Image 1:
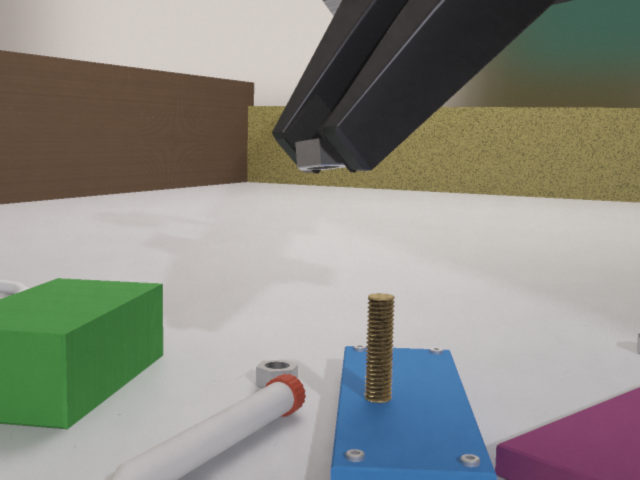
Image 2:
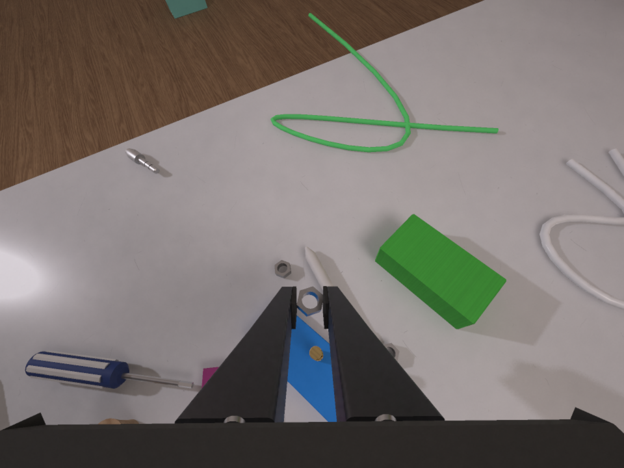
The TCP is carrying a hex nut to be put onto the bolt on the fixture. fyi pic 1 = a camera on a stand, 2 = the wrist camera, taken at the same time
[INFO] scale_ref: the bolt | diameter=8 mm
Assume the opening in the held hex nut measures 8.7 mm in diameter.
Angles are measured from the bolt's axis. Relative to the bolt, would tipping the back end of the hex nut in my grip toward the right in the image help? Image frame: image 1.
Yes
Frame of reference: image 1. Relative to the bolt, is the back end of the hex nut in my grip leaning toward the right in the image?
No
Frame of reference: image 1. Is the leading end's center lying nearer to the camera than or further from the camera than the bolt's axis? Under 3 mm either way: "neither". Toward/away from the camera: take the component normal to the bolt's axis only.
nearer
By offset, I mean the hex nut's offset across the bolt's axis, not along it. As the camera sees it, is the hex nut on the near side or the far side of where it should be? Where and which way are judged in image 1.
the near side
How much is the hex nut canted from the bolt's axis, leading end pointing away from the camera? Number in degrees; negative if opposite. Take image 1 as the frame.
-7
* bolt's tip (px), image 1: (381, 295)
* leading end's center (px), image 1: (323, 167)
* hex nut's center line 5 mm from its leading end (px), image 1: (321, 148)
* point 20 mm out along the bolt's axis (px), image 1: (383, 225)
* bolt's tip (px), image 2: (315, 352)
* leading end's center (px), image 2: (309, 302)
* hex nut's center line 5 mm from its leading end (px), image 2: (310, 300)
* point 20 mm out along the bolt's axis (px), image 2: (313, 350)
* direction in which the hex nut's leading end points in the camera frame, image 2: [-0.09, 0.44, 0.89]
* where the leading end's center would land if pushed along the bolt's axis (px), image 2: (313, 315)
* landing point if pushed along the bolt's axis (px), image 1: (320, 305)
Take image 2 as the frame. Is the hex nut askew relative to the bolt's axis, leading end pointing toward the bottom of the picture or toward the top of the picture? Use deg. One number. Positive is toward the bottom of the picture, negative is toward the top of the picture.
0
